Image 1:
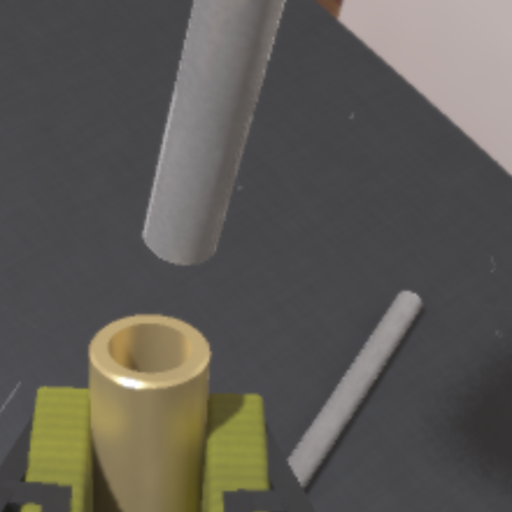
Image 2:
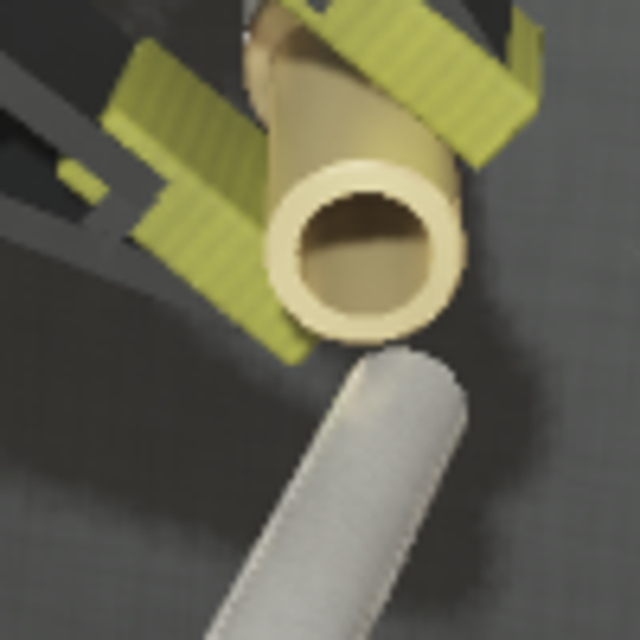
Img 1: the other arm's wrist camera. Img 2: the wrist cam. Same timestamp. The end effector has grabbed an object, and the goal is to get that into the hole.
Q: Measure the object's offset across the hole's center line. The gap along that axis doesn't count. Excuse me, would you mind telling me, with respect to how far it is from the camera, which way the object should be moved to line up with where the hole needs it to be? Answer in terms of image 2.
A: Nearer the camera
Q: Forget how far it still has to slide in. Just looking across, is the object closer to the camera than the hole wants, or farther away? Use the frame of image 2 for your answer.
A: farther away
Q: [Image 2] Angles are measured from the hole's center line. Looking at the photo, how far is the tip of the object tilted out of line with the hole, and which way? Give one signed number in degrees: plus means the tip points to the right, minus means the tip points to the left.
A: 13.9°
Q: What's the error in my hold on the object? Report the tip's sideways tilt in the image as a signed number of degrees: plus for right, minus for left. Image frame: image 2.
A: 13.9°
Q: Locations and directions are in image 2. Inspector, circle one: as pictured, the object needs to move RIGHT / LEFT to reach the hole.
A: Left
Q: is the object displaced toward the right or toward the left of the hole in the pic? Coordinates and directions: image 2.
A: toward the right
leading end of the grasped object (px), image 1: [180, 238]
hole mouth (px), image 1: [149, 347]
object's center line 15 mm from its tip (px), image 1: [207, 127]
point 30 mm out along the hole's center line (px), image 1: [155, 88]
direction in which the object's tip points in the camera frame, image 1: [-0.22, 0.73, 0.64]
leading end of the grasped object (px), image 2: [404, 407]
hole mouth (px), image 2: [365, 255]
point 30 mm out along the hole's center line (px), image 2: [373, 470]
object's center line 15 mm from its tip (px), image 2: [349, 515]
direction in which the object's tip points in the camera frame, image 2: [0.27, -0.44, 0.86]
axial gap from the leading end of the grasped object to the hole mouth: 10 mm
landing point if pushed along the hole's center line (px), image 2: [400, 336]
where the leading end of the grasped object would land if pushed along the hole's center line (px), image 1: [177, 318]
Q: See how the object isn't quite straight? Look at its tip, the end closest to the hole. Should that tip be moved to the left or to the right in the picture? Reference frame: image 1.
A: Right
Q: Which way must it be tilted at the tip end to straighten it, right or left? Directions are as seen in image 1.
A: right
